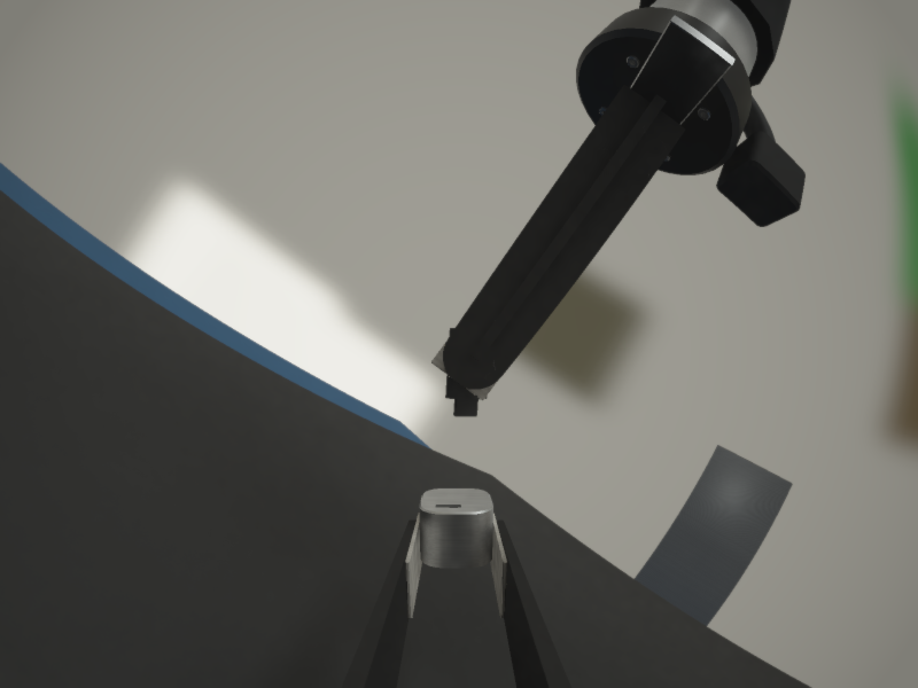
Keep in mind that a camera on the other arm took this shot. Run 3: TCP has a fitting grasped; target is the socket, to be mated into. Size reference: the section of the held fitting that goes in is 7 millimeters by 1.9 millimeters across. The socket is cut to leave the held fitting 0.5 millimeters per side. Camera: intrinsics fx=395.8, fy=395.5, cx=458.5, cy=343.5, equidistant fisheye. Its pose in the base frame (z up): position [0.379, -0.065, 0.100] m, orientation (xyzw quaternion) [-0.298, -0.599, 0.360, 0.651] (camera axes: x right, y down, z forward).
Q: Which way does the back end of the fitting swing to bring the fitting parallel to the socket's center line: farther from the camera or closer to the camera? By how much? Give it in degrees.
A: 4.7° farther
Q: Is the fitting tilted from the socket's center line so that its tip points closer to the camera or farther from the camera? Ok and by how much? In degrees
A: 4.7° farther
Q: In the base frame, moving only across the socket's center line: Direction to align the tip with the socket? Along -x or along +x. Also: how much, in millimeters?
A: 1.1 mm -x
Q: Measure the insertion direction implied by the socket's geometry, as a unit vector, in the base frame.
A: [-0.03, 0.56, -0.82]
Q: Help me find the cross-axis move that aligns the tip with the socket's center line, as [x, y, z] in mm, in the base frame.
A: [-1.1, -4.2, -2.8]
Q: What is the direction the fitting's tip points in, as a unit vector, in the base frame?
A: [-0.11, 0.51, -0.85]
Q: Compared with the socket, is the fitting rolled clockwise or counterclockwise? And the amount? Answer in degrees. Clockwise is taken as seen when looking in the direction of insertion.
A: 23.1° counterclockwise
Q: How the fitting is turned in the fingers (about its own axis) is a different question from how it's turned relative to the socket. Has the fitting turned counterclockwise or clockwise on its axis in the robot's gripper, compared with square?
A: counterclockwise
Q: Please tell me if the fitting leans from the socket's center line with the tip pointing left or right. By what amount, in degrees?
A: 3.5° left
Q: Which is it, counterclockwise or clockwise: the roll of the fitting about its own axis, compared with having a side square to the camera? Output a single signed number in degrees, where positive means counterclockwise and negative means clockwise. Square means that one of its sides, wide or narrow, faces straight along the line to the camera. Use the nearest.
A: 25.4
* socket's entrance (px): (448, 506)
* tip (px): (465, 416)
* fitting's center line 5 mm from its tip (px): (466, 399)
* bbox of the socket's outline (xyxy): [435, 504, 461, 507]
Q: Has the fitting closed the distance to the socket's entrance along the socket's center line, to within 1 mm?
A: no
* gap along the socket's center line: 28.5 mm
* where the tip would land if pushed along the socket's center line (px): (465, 507)
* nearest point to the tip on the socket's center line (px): (448, 415)
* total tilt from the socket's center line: 5.9°
